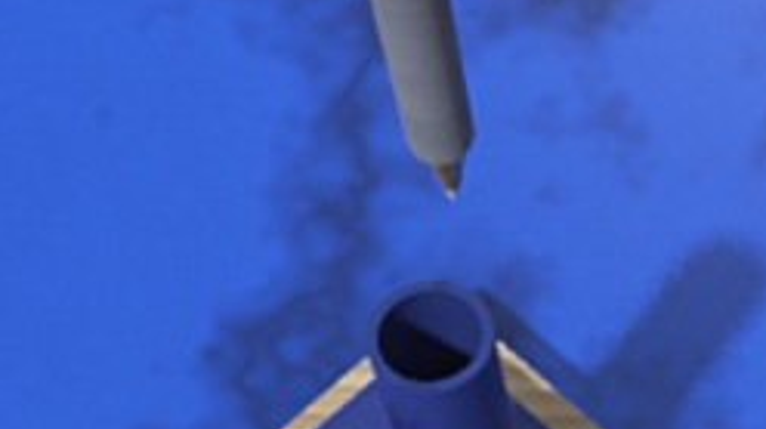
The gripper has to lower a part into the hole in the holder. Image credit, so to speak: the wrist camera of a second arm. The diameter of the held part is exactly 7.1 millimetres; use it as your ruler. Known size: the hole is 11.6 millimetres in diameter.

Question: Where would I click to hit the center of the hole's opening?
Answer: (429, 336)
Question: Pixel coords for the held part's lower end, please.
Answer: (454, 197)
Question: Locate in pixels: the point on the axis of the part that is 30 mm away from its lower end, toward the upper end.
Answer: (419, 35)
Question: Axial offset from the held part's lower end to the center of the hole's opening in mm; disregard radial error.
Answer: 3 mm
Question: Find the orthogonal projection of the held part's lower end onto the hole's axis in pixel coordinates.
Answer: (425, 322)
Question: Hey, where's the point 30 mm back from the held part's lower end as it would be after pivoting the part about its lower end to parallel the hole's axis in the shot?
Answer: (412, 3)
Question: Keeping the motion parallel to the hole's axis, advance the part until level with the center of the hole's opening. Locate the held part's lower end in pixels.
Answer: (457, 212)
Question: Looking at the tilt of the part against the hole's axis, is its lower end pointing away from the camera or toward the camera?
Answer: away
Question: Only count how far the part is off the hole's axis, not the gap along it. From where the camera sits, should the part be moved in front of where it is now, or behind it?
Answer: in front
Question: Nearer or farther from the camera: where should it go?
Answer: nearer
